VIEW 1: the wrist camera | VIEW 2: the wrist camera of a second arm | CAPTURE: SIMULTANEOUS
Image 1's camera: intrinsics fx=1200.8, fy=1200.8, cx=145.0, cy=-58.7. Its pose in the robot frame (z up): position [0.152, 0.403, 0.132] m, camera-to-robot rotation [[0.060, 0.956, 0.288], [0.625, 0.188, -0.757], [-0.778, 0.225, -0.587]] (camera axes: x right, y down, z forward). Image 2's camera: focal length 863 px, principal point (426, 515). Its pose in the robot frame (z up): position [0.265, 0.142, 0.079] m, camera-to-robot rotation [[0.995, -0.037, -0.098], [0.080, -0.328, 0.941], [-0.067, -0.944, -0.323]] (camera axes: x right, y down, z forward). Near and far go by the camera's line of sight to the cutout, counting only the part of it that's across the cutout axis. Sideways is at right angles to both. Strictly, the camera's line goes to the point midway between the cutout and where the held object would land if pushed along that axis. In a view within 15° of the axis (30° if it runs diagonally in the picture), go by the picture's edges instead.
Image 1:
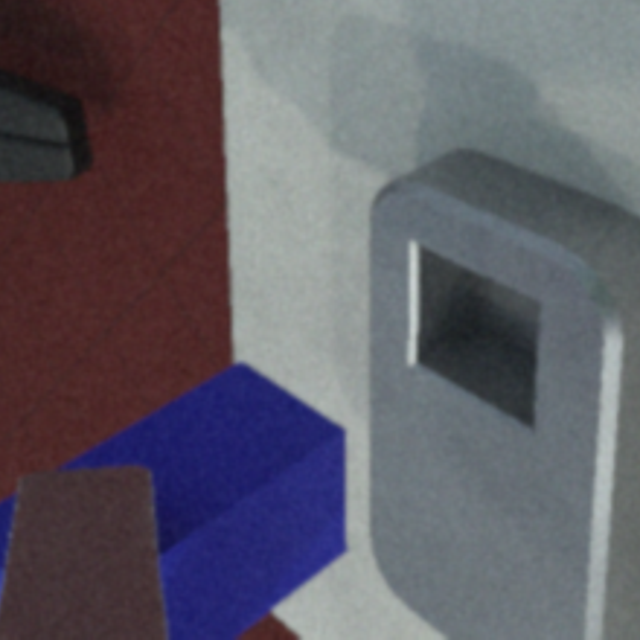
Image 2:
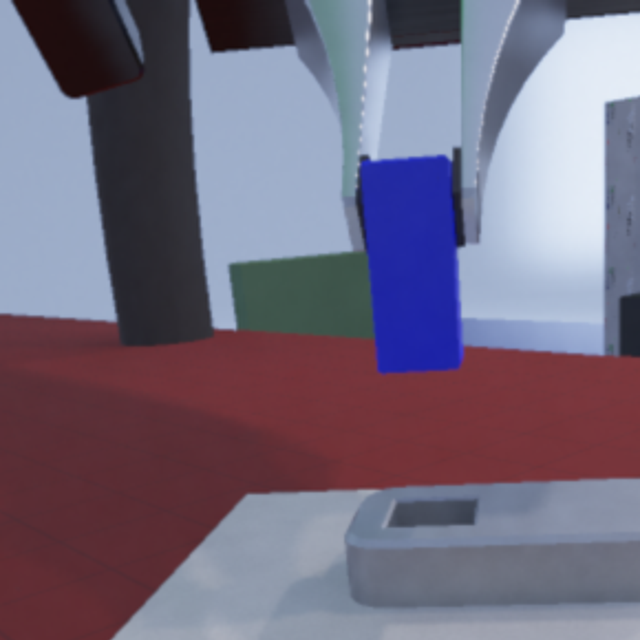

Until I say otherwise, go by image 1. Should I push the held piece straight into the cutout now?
Yes. It's lined up and straight, so guide it straight in.
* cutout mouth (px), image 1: (470, 336)
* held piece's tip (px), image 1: (296, 450)
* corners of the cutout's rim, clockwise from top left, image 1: (414, 246), (535, 305), (529, 432), (413, 364)
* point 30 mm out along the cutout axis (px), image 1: (310, 445)
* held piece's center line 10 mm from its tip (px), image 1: (232, 493)
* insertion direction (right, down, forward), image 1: [0.78, -0.23, 0.59]
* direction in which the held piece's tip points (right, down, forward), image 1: [0.78, -0.23, 0.59]
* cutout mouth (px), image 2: (432, 510)
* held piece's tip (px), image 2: (422, 365)
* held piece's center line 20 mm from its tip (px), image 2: (415, 265)
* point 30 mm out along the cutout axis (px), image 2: (423, 374)
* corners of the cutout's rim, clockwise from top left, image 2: (395, 499), (476, 496), (473, 523), (385, 526)
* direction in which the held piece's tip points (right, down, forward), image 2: [0.07, 0.94, 0.32]
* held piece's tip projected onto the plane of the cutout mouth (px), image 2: (432, 511)
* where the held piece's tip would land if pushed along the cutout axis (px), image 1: (468, 335)
